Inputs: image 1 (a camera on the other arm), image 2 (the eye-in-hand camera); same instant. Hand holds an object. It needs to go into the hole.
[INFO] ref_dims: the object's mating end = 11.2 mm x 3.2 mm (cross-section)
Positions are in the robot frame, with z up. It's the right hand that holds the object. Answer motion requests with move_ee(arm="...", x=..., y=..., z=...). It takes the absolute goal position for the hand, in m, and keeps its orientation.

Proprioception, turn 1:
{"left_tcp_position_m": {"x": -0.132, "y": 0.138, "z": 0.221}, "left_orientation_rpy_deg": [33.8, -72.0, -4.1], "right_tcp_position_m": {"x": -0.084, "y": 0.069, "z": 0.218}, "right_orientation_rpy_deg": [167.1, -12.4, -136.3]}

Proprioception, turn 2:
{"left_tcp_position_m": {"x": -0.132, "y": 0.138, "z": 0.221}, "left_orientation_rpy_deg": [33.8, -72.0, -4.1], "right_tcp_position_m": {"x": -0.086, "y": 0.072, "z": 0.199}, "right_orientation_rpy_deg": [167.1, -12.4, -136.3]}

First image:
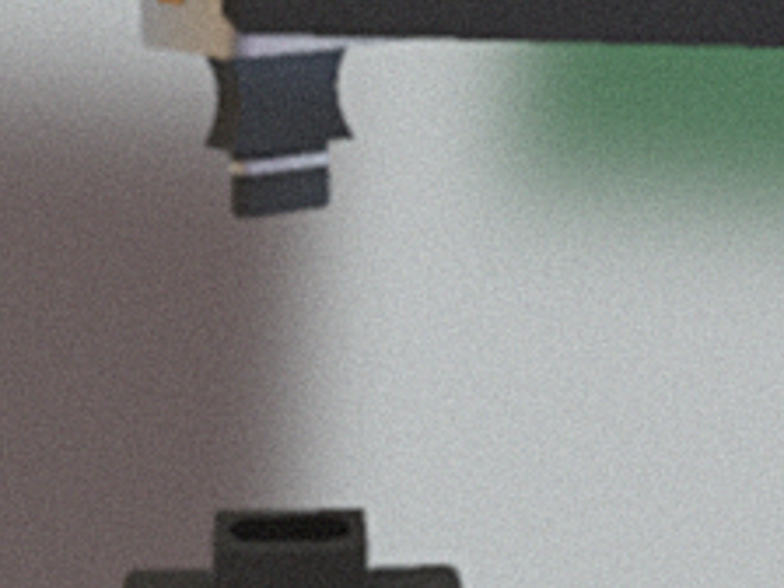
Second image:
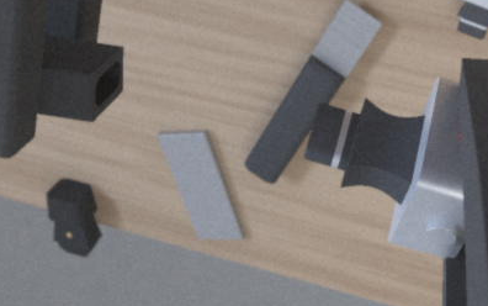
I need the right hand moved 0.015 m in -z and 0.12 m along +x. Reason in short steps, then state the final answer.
Now at {"x": -0.086, "y": 0.072, "z": 0.199}
Move by {"x": 0.120, "y": 0.000, "z": -0.015}
x: -0.086 + 0.120 = 0.034
y: 0.072 + 0.000 = 0.072
z: 0.199 - 0.015 = 0.184
So: move_ee(arm="right", x=0.034, y=0.072, z=0.184)
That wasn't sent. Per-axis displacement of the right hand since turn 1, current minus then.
{"x": -0.002, "y": 0.003, "z": -0.019}
